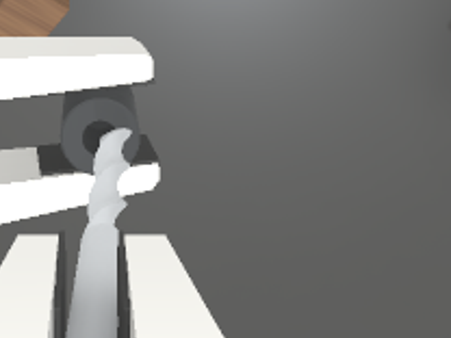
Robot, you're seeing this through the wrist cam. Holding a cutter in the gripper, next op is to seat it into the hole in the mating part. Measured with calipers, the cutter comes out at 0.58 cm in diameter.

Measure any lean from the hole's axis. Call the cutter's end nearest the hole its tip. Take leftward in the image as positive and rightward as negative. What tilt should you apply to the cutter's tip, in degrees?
4.0°
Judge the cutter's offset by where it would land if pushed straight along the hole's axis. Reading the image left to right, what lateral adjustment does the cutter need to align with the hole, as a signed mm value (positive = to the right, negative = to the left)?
-2.6 mm
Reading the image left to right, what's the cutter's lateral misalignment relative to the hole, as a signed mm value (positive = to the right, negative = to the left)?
+2.6 mm
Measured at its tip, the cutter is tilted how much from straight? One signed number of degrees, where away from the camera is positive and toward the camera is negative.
-5.2°
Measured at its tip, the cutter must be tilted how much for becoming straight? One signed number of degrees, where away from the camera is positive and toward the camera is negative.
+5.2°
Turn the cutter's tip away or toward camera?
away
